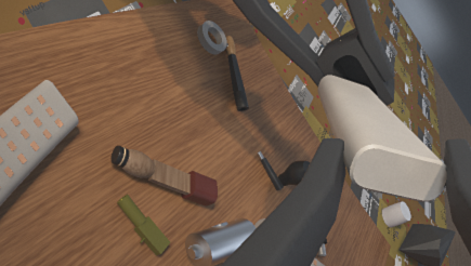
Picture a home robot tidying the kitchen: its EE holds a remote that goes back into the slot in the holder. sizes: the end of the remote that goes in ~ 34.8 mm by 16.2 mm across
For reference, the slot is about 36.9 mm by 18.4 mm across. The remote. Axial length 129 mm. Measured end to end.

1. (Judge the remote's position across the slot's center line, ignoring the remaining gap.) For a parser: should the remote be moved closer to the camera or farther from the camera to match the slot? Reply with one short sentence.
It should be moved closer to the camera.

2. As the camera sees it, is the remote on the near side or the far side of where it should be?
the far side

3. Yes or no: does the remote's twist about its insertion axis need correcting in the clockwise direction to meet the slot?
Yes

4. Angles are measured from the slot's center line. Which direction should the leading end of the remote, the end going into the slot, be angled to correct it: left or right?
right

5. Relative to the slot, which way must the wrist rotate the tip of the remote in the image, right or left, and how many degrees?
Right, 12 degrees

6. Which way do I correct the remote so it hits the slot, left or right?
right

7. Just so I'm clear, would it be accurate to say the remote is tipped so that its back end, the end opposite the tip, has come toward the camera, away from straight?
Yes

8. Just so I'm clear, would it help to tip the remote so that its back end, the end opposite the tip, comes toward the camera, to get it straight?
No

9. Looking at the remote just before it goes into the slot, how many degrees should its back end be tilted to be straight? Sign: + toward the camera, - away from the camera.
-12°

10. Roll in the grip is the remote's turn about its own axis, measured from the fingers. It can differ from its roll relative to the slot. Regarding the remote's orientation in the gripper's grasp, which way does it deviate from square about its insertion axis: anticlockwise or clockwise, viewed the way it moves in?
Clockwise

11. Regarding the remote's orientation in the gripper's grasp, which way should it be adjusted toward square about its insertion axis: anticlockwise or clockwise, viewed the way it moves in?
Anticlockwise
